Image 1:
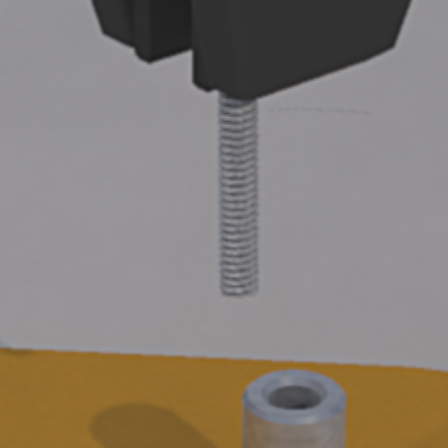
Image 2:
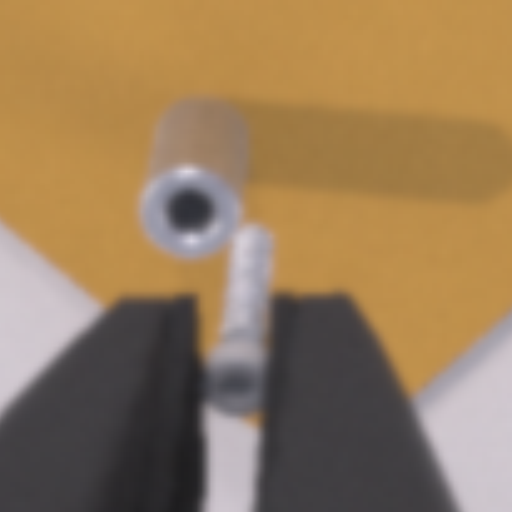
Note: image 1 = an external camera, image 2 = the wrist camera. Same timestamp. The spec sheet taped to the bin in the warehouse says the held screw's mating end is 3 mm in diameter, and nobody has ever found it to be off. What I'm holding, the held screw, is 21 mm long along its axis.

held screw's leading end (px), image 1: (239, 293)
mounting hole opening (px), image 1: (294, 393)
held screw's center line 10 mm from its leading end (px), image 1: (238, 172)
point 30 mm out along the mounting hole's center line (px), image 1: (299, 18)
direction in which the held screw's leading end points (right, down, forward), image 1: [-0.01, 0.87, 0.50]
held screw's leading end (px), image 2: (253, 242)
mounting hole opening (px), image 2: (190, 215)
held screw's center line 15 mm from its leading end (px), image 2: (242, 341)
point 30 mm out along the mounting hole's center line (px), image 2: (155, 422)
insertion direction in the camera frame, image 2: [0.00, -0.41, 0.91]
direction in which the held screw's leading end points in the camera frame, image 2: [0.00, -0.40, 0.92]
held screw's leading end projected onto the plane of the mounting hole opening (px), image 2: (257, 202)
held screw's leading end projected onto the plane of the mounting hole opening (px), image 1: (238, 370)
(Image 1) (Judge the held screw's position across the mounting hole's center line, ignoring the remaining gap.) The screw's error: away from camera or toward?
Away from the camera.
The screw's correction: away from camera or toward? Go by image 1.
Toward the camera.
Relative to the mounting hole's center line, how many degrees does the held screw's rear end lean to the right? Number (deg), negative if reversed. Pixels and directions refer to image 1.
0
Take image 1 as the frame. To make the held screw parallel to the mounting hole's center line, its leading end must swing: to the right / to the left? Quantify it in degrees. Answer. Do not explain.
0°
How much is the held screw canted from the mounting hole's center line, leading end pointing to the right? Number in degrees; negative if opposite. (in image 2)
0
